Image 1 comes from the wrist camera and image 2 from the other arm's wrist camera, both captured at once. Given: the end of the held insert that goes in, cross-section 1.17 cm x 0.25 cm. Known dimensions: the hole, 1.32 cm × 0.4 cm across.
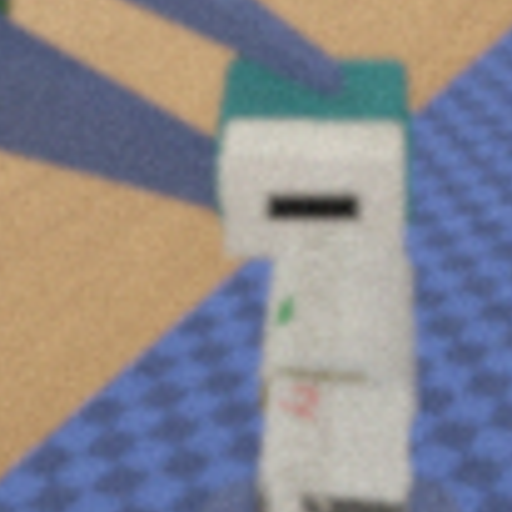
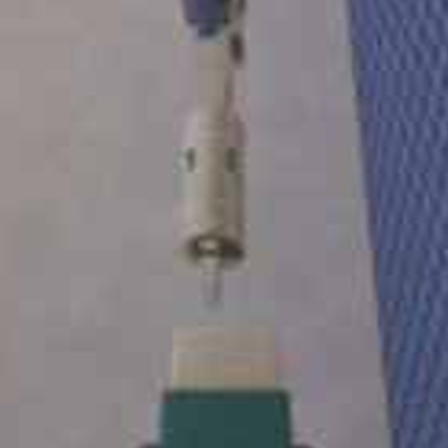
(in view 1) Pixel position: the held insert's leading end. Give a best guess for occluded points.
[344, 233]
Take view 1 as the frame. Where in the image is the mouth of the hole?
[313, 207]
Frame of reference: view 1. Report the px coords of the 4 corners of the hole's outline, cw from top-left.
[264, 193], [361, 194], [361, 221], [265, 220]
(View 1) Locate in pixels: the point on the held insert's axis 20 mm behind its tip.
[340, 337]
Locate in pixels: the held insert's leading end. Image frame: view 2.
[210, 298]
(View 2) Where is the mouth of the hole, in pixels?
[226, 355]
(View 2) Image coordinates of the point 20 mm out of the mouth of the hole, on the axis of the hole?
[227, 229]
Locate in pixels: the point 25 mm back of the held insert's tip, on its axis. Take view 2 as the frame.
[214, 157]
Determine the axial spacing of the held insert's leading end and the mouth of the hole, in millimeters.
10.1
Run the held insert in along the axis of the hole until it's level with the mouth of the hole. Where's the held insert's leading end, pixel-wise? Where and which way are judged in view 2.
[209, 363]
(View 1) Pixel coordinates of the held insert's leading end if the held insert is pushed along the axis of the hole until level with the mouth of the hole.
[344, 189]
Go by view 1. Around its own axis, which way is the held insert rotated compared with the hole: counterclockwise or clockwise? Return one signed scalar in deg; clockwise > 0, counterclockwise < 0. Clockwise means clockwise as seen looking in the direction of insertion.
4
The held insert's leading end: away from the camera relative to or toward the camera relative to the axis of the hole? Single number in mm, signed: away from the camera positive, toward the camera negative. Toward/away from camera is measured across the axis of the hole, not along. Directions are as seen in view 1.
-2.8
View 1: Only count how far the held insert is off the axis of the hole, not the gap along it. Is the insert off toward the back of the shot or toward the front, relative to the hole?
Toward the front
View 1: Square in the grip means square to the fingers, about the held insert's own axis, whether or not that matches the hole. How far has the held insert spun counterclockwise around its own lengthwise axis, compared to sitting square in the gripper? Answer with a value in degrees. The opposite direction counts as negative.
-4
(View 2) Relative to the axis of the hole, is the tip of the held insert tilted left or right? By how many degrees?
1 degree left
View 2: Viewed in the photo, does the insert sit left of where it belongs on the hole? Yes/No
Yes
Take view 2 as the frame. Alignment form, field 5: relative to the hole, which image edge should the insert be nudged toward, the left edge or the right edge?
Right edge
